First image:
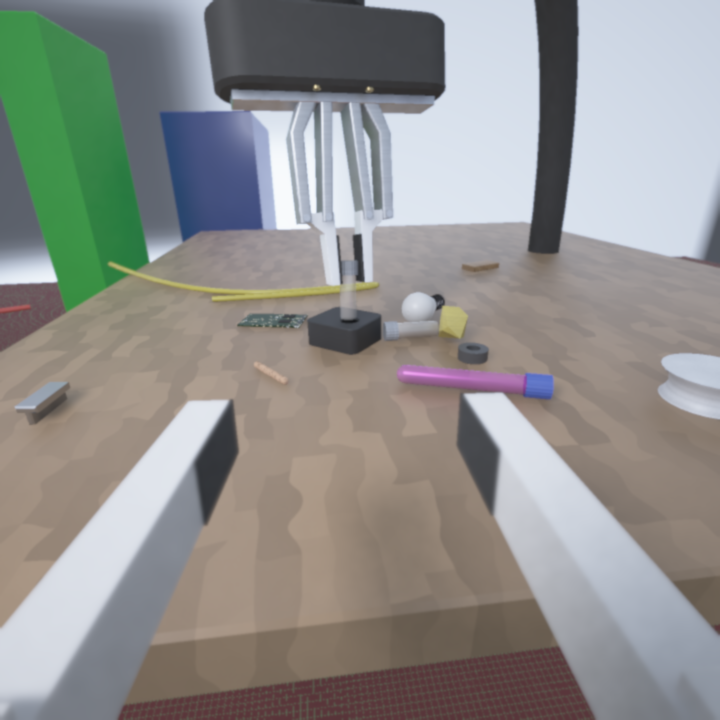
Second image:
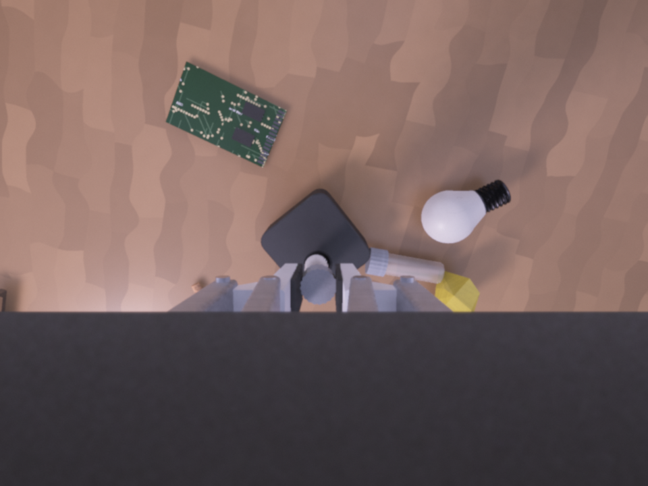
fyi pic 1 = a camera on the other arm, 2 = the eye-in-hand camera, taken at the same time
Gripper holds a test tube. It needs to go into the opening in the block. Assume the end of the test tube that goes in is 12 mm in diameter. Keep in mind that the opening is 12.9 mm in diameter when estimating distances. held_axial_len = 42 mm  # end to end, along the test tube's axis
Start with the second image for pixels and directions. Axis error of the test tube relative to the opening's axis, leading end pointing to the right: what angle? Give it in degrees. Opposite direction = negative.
-2

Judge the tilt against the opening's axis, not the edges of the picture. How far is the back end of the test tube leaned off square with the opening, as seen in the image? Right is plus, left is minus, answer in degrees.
2°

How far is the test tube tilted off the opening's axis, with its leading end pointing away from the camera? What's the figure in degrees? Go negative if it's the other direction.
+8

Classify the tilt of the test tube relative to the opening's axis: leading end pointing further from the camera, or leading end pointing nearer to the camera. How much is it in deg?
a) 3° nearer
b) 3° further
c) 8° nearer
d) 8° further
d

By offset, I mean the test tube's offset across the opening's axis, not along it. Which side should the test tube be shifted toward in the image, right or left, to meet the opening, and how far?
Right, 1 mm

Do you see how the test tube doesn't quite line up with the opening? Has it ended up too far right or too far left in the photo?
It's ended up too far left.

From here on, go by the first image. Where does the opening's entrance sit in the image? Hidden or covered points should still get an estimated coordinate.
(349, 320)

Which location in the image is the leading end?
(348, 318)

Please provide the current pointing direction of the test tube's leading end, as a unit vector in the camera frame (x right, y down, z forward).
[0.00, 0.96, 0.27]

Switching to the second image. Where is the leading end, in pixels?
(316, 265)

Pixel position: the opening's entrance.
(318, 264)

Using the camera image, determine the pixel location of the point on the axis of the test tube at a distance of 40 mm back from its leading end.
(318, 285)

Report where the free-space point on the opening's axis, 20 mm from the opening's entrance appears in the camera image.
(317, 278)

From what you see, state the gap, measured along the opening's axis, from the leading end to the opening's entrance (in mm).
2 mm

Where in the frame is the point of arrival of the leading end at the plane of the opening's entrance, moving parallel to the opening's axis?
(316, 264)

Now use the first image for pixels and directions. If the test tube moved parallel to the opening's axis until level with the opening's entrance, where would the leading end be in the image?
(348, 320)
